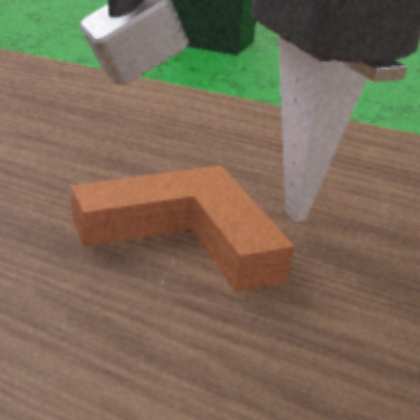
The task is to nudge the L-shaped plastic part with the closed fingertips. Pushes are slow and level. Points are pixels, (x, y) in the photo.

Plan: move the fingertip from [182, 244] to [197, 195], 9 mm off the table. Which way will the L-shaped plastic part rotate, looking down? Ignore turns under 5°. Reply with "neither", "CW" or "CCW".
neither
